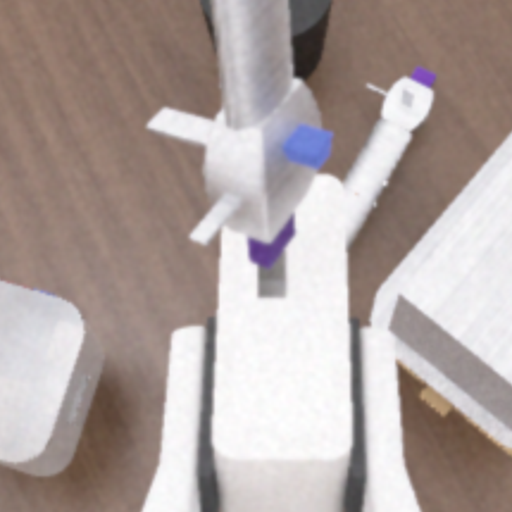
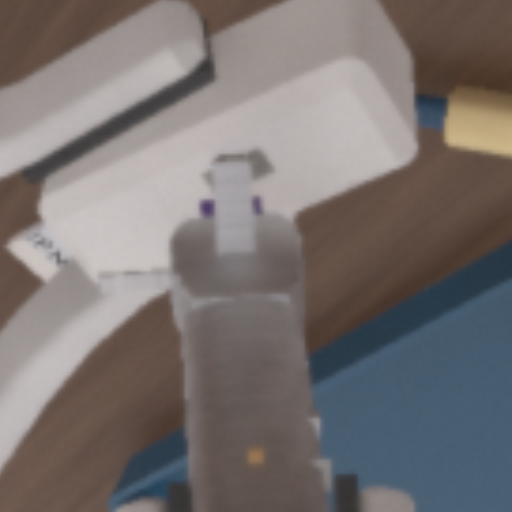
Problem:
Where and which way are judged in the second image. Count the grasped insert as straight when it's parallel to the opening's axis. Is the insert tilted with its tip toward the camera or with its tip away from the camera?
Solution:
It's tilted 7° with its tip away from the camera.
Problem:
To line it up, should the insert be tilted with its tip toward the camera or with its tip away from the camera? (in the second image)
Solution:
Tilt it 7° with its tip toward the camera.
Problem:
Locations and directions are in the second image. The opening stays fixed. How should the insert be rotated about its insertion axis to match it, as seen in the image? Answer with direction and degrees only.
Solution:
counterclockwise 28 degrees
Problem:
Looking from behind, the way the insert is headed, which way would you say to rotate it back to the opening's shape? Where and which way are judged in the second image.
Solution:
Counterclockwise.
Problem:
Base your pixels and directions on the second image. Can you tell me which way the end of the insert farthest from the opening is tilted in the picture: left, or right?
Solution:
Right
